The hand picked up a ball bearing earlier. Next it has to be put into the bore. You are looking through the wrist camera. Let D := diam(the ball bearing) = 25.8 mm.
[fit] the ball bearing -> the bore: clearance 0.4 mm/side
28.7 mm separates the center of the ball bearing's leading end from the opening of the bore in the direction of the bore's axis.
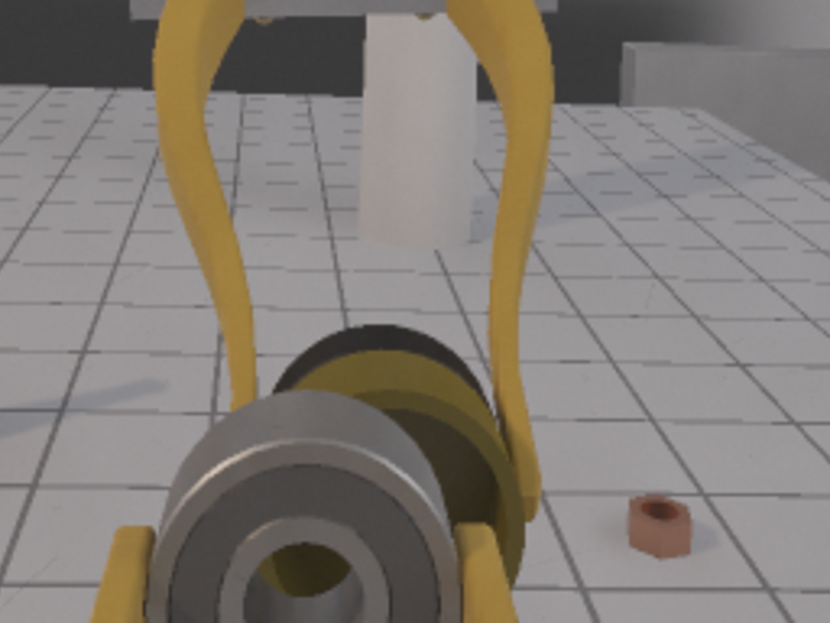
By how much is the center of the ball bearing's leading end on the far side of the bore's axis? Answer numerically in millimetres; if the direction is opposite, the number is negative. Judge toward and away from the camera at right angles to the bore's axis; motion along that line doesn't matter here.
-13.7
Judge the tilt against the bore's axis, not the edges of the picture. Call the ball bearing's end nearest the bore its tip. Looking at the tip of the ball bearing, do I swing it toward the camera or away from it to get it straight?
Toward
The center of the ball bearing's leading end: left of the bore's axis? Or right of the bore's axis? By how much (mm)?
8.4 mm left
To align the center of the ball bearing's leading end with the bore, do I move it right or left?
right
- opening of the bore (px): x=388, y=530
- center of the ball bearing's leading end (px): x=304, y=539
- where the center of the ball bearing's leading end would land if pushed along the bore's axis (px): x=305, y=412
